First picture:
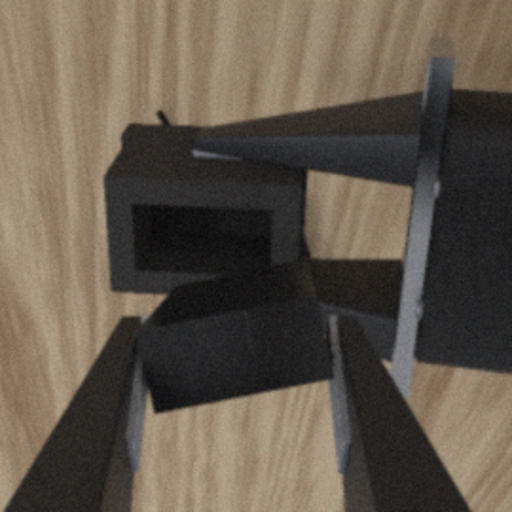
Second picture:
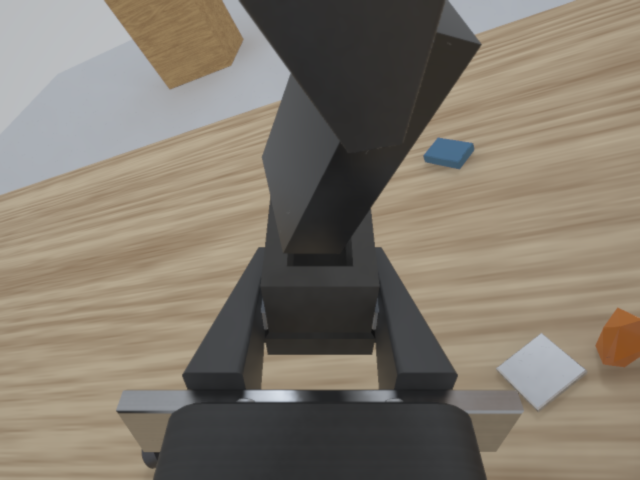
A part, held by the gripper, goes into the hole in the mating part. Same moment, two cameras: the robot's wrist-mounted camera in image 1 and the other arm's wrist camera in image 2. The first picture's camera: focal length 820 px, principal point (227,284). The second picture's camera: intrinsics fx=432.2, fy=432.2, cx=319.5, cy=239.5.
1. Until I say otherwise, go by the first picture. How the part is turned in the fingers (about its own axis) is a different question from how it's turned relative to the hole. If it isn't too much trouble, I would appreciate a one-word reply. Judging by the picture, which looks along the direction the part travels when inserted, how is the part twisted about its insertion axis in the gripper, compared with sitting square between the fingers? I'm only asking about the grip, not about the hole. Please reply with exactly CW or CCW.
CCW
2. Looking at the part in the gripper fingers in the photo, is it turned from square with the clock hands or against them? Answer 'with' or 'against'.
against
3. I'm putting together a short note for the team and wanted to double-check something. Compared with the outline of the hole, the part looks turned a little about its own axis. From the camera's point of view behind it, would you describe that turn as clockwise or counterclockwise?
Counterclockwise
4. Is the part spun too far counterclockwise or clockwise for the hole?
Counterclockwise
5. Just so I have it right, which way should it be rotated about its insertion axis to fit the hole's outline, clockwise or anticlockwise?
Clockwise
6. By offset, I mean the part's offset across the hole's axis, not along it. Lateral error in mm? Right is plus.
14.1 mm
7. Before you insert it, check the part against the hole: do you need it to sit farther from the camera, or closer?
Closer
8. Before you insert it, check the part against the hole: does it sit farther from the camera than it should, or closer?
Farther
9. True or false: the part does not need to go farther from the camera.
True
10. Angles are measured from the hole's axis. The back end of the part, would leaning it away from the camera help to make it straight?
Yes
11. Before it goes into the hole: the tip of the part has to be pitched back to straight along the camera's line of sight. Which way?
Toward the lens
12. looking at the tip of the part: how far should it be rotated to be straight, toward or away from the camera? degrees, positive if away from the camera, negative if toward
-20°
